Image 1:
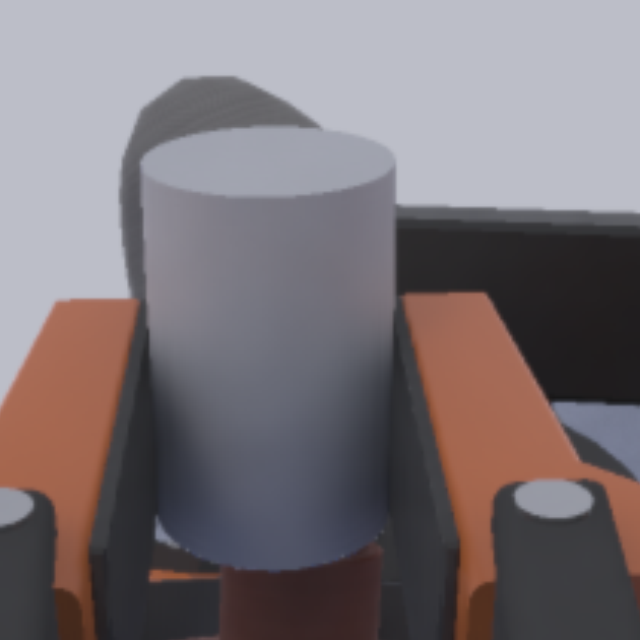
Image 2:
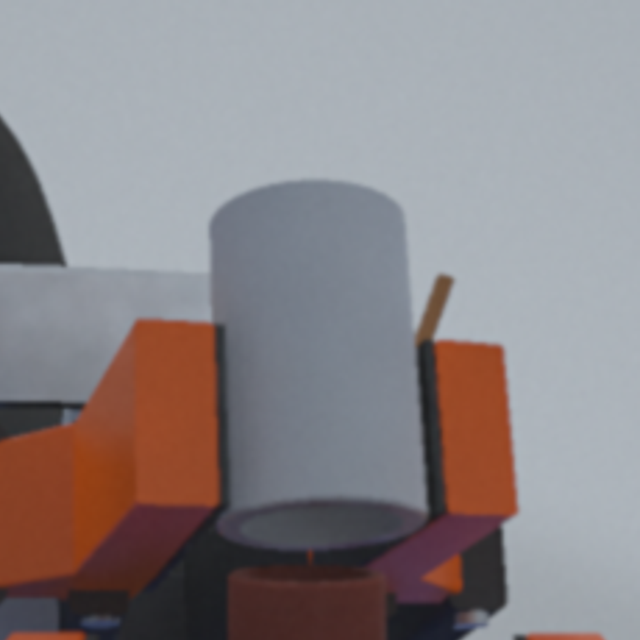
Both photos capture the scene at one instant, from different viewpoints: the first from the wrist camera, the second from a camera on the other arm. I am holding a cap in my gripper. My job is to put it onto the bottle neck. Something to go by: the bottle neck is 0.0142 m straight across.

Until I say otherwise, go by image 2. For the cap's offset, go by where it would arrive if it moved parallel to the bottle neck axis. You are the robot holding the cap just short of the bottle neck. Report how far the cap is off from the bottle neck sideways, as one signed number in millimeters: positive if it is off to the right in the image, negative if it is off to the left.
+1.4 mm
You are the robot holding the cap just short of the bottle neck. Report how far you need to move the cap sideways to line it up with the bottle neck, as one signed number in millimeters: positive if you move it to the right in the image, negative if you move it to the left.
-1.4 mm
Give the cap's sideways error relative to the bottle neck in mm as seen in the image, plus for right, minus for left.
+1.4 mm
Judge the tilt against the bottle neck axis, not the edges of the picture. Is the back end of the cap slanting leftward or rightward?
It slants leftward.
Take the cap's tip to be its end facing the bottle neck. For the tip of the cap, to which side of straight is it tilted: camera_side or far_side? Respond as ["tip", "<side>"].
["tip", "camera_side"]
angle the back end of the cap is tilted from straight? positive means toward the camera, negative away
-19°
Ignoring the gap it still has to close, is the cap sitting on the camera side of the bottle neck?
No
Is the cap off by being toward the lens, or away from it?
Away from the lens, 4.8 mm.
